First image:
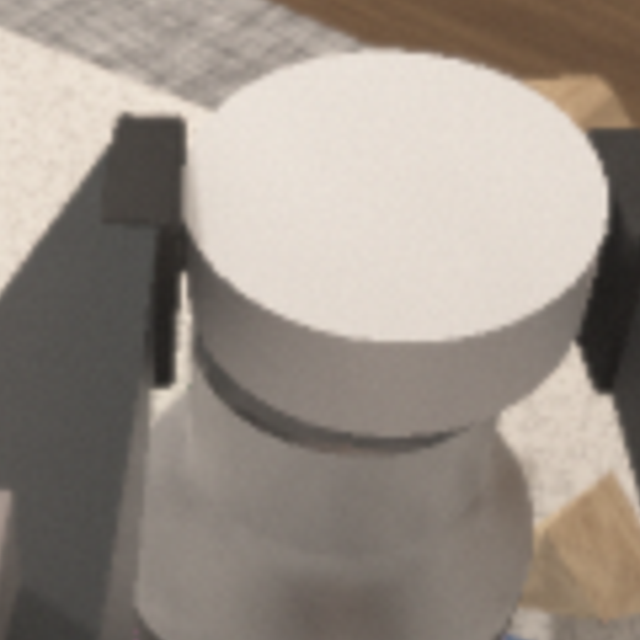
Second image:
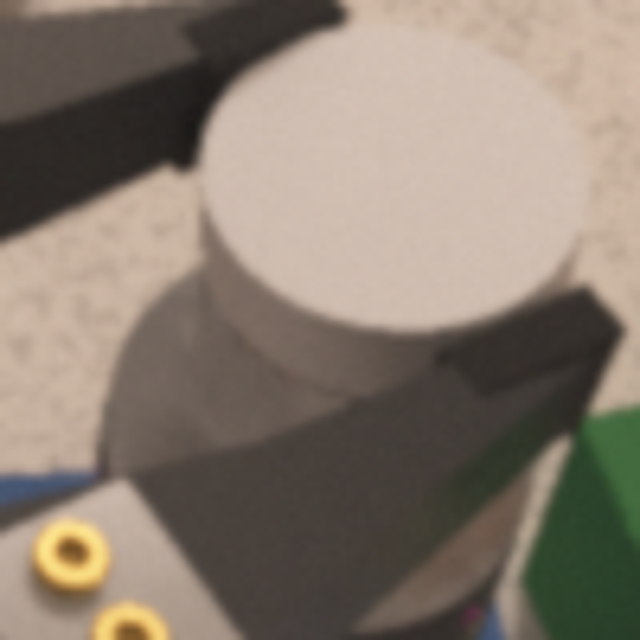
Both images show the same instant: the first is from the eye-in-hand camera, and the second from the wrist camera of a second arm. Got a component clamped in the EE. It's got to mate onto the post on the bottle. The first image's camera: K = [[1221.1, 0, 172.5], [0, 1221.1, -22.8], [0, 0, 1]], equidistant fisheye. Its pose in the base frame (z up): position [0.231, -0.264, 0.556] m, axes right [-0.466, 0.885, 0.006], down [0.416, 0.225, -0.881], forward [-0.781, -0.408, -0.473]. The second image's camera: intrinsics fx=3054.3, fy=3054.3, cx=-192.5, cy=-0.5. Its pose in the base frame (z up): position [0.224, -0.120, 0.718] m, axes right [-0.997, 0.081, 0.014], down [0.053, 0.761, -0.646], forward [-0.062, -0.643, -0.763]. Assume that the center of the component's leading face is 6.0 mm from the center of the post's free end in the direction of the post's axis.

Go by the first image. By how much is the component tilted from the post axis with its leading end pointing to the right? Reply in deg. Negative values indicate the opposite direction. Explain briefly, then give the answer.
Leading end at (386, 277)
10 mm back along its center line: (394, 193)
If it were straight, that would be at (399, 187)
The difference has a component of 4.6 px to the left
At about 12.18 px/mm, that's 4.6 / 12.18 = 0.4 mm
Its back end leans asin(0.4 / 10) = 2° that way, so its leading end points to the right
Final answer: 2

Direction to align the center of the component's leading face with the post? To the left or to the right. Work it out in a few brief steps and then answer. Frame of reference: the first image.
Leading end at (386, 277), post at (355, 326)
Gap along the axis ≈ 6.0 mm
Pushed straight on, it lands at (379, 326)
Its miss has a component of 23.8 px to the right
Scale that way ≈ 11.1 px/mm
Offset = 23.8 / 11.1 = 2.1 mm
Final answer: left

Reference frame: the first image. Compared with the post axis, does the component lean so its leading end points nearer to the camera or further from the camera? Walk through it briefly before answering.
Leading end at (386, 277)
10 mm back along its center line: (394, 193)
If it were straight, that would be at (399, 187)
The difference has a component of 6.3 px nearer to the camera
At about 7.44 px/mm, that's 6.3 / 7.44 = 0.8 mm
Its back end leans asin(0.8 / 10) = 5° that way, so its leading end points further from the camera
Final answer: further
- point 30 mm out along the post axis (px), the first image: (390, 41)
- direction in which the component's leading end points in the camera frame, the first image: [0.05, 0.84, 0.54]
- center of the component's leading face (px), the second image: (385, 246)
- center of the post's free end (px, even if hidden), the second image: (361, 267)
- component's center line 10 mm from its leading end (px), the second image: (392, 182)
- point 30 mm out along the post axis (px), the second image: (413, 70)
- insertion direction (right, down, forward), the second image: [-0.01, 0.65, 0.76]
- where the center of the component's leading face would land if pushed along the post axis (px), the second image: (375, 283)

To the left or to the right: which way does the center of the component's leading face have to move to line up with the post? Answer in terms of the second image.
left
